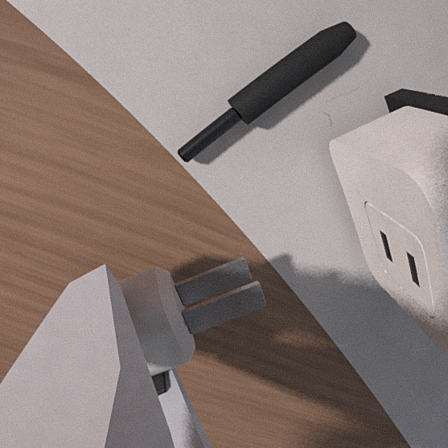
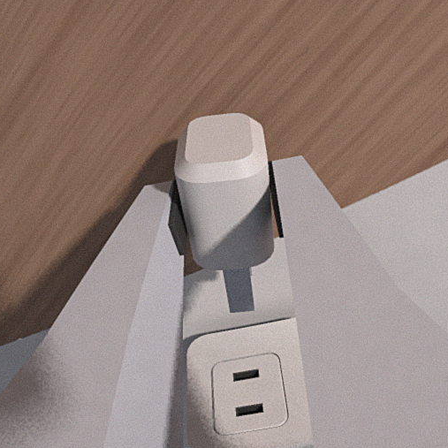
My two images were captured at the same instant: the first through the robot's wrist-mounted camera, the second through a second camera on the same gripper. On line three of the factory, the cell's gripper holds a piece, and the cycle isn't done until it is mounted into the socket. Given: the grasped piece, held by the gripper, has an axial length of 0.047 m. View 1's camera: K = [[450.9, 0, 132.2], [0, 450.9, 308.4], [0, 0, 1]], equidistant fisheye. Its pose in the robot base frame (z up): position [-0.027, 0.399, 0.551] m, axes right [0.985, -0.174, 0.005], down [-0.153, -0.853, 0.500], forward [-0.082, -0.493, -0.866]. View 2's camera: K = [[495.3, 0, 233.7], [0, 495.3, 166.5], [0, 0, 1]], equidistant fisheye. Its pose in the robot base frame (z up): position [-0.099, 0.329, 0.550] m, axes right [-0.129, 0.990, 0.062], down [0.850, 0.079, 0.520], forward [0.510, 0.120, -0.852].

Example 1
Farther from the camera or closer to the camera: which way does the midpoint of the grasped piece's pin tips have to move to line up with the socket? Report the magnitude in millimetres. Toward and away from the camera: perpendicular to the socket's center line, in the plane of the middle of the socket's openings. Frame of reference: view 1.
closer, 5.5 mm
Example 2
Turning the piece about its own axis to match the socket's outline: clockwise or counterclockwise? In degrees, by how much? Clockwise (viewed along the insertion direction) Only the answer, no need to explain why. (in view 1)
counterclockwise, 2°
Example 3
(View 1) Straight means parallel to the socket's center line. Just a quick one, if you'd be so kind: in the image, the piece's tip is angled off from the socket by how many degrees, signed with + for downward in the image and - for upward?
+4°
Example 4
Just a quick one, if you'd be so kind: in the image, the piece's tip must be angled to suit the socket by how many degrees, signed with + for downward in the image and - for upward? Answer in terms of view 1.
-4°
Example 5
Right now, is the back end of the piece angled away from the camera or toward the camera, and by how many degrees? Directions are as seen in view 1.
Toward the camera, 4 degrees
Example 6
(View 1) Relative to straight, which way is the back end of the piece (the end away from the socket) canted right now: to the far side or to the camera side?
Camera side
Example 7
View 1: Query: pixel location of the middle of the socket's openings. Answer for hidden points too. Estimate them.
[399, 257]
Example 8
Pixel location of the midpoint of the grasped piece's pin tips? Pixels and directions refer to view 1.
[255, 279]
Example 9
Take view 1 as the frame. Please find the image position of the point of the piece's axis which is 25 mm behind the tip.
[158, 317]
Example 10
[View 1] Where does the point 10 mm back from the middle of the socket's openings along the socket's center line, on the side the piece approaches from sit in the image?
[363, 276]
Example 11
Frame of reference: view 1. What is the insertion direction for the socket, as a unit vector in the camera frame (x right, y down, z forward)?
[0.87, -0.43, -0.24]
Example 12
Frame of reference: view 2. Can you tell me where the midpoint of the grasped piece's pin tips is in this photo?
[241, 292]
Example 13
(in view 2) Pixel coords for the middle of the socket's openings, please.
[247, 392]
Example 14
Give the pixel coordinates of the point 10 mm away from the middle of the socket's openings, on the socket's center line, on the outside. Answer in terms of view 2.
[240, 374]
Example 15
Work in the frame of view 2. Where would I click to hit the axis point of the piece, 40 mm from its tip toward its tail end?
[223, 166]
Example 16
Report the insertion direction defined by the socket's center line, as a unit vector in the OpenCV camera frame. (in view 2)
[0.21, 0.83, 0.52]
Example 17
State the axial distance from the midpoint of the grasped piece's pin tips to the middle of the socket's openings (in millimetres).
32.8 mm
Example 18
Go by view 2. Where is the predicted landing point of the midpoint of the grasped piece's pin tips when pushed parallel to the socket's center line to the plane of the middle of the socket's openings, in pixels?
[262, 361]
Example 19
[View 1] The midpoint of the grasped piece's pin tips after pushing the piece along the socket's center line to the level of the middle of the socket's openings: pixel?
[373, 221]
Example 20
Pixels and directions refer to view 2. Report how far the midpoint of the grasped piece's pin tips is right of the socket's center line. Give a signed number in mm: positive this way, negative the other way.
7.3
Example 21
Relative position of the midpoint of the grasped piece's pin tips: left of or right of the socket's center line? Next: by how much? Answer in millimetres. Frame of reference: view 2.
right, 7.3 mm
